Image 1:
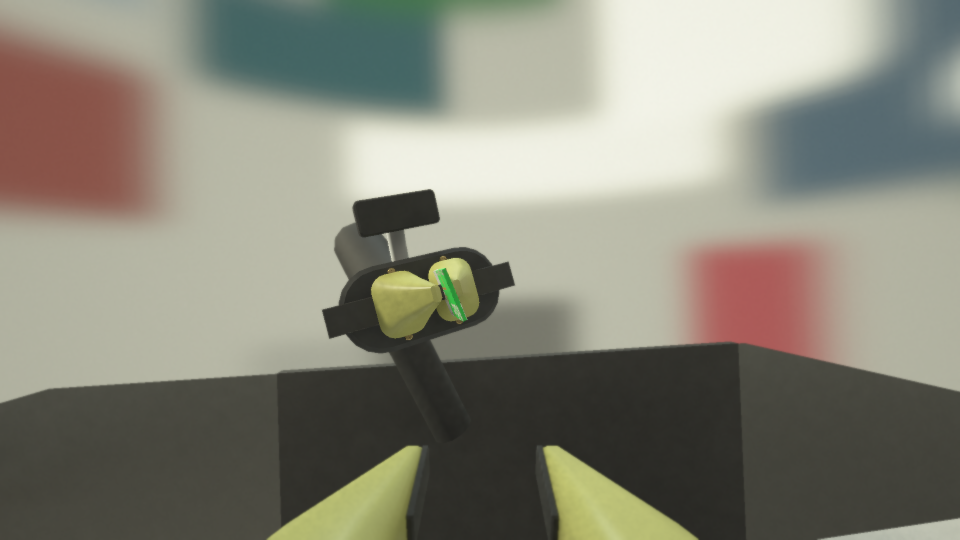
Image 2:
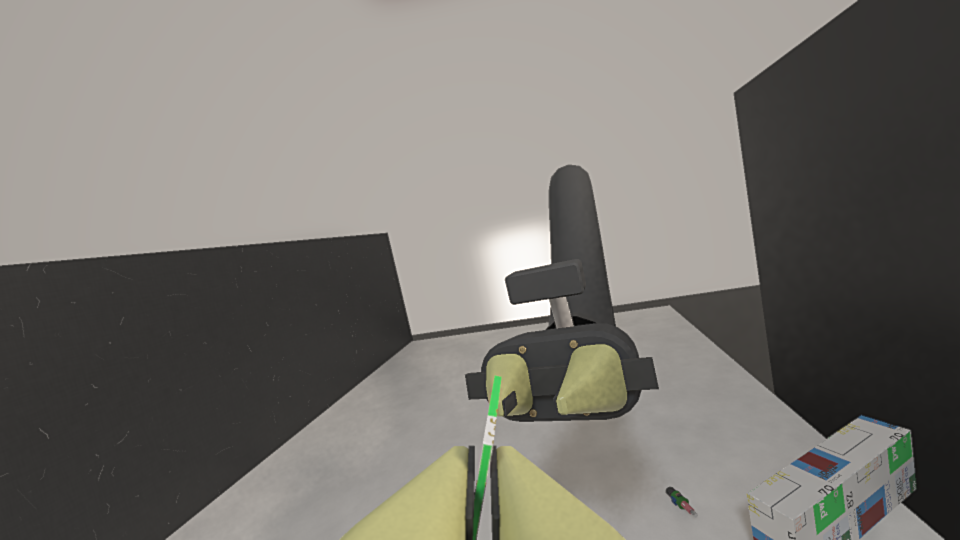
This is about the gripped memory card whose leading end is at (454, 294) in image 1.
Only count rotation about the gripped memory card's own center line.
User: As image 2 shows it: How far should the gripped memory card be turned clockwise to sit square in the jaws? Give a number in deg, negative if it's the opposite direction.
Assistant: -9
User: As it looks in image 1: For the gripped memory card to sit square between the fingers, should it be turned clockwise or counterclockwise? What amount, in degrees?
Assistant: Clockwise, 9 degrees
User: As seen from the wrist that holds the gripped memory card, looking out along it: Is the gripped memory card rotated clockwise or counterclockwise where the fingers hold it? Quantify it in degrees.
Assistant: Clockwise, 9 degrees
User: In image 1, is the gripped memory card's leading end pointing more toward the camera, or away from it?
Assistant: Toward
